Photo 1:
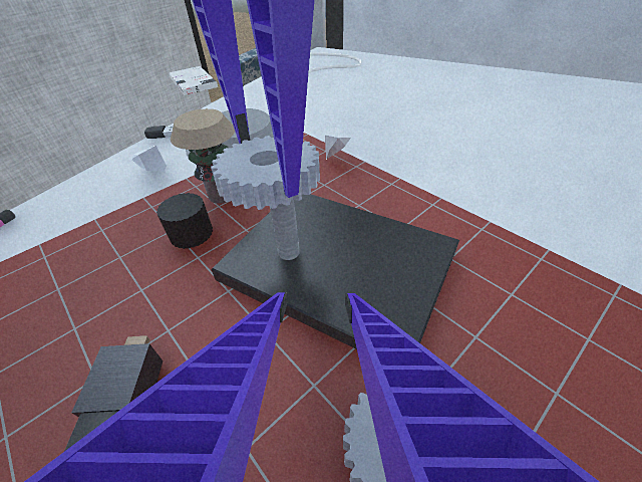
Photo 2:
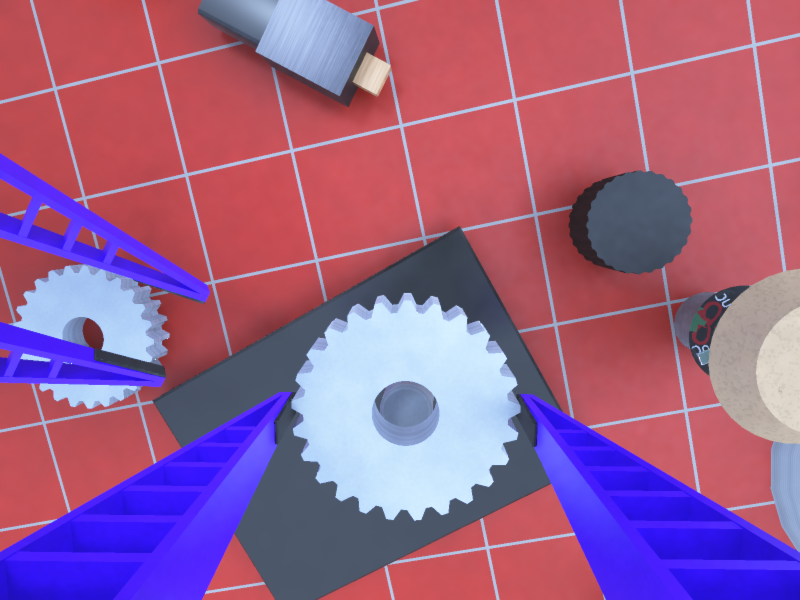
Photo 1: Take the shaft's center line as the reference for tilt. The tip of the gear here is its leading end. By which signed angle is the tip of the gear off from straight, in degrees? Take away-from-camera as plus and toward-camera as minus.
-3°

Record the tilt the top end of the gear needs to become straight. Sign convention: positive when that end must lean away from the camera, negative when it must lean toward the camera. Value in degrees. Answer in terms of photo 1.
-3°

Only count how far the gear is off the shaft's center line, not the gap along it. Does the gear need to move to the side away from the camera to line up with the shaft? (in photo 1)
Yes

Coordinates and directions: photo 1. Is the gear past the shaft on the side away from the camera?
No

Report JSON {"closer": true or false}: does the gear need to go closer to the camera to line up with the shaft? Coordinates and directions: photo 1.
{"closer": false}

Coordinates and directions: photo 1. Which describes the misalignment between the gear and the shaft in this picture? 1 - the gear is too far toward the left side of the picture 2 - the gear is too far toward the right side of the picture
1

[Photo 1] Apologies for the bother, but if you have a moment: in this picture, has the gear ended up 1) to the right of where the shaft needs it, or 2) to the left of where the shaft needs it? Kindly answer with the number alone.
2
